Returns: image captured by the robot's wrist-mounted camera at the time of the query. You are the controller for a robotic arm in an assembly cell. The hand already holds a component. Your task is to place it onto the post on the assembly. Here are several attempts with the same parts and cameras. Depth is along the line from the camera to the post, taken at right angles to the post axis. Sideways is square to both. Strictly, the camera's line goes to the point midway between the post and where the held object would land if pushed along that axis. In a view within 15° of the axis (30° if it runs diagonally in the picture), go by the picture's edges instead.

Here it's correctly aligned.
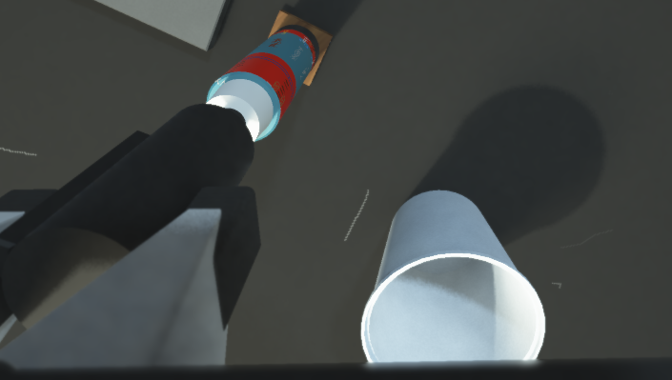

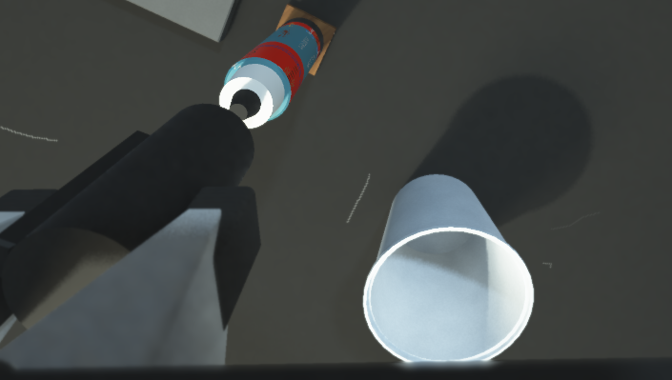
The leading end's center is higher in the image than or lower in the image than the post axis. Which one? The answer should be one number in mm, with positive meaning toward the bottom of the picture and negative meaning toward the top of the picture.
0.3
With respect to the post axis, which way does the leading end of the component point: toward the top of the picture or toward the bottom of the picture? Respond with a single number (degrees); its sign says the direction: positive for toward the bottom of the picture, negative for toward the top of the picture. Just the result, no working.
0
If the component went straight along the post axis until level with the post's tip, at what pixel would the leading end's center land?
(238, 113)
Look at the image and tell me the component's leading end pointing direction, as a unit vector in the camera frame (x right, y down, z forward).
[-0.01, -0.36, 0.93]

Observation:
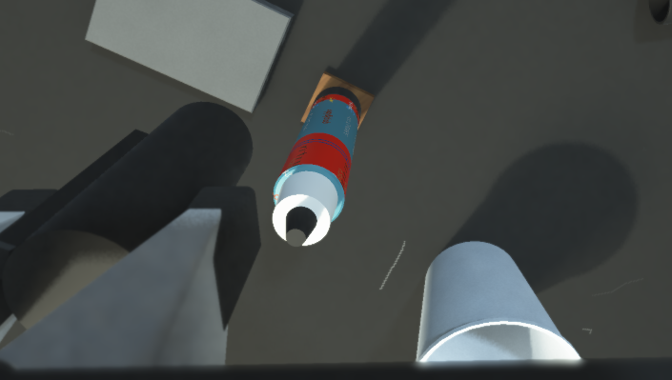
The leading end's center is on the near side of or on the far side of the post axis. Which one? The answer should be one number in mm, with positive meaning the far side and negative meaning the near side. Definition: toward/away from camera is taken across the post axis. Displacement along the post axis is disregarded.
-12.6
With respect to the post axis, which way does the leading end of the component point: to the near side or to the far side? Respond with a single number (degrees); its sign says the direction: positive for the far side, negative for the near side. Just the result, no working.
0
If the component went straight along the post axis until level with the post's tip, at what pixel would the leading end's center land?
(211, 140)
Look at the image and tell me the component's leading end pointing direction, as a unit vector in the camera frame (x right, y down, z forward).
[-0.02, -0.37, 0.93]

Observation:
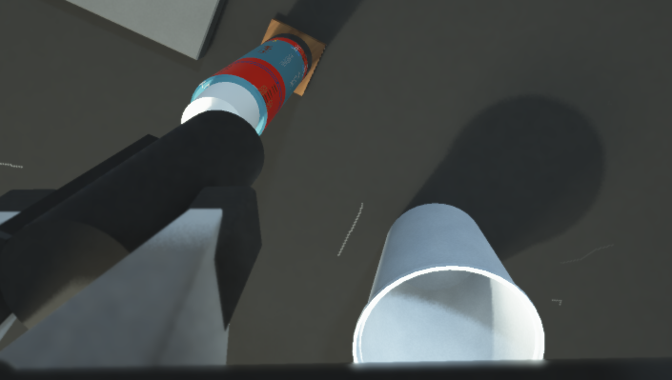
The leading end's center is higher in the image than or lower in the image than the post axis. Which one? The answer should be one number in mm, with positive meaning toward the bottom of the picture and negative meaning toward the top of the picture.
2.8
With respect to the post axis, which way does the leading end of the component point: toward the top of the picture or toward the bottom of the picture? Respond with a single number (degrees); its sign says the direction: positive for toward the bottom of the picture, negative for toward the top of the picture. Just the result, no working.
0
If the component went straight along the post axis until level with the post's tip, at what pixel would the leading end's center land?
(222, 150)
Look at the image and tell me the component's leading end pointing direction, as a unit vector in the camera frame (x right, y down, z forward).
[0.04, -0.32, 0.95]

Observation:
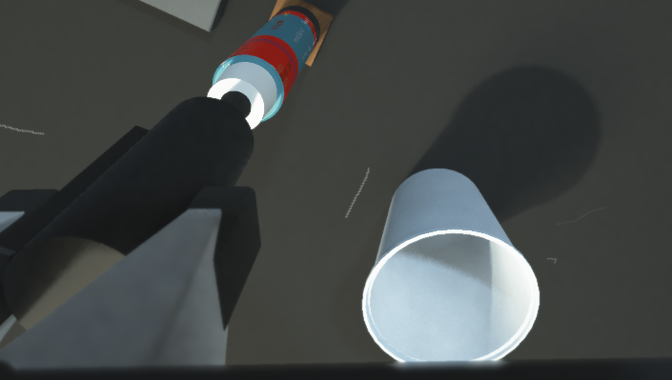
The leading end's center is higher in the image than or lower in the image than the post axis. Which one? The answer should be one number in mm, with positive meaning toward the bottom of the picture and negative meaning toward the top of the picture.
0.0
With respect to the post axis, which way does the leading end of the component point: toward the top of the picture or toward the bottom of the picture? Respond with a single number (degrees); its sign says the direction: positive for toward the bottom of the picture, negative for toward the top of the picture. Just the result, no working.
0
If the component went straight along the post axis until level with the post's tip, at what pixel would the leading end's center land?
(226, 117)
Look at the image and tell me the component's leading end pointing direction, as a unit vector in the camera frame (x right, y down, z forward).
[-0.01, -0.40, 0.91]

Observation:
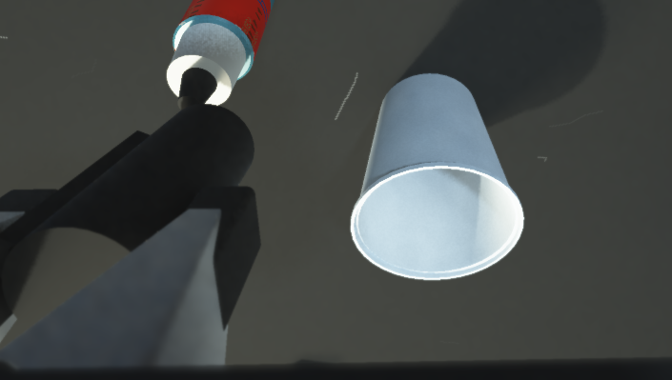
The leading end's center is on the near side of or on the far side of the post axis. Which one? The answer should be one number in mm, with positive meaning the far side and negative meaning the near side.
3.4
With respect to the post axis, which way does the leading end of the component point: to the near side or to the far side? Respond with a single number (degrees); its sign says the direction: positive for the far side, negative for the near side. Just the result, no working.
18
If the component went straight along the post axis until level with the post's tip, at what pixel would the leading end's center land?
(216, 128)
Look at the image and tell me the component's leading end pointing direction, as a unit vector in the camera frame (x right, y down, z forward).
[-0.01, -0.36, 0.93]

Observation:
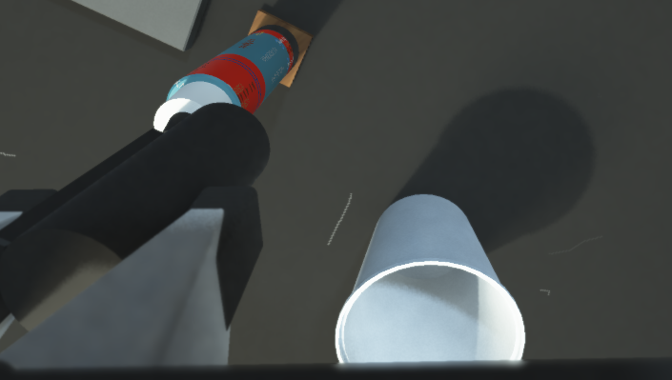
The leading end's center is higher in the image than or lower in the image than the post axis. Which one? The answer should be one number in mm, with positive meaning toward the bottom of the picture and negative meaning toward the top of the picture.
0.2
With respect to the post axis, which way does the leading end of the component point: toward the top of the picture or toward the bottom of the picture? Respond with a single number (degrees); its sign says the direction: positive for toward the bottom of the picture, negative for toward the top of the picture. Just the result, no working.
0
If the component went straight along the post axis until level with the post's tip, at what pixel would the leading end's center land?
(229, 141)
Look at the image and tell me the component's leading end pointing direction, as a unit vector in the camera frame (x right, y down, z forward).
[0.08, -0.37, 0.93]

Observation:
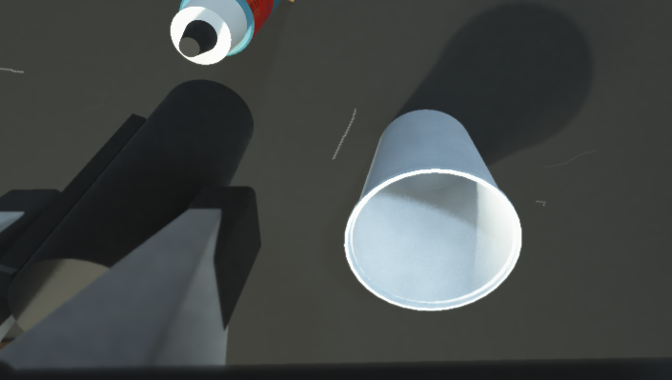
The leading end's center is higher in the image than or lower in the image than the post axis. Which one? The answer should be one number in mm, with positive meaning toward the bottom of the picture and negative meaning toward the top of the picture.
10.7
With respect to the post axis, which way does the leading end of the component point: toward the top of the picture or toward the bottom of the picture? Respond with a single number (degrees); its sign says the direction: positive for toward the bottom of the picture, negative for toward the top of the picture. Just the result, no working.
-2
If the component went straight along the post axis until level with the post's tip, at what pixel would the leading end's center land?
(228, 91)
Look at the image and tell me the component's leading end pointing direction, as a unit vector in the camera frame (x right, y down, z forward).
[0.00, -0.51, 0.86]
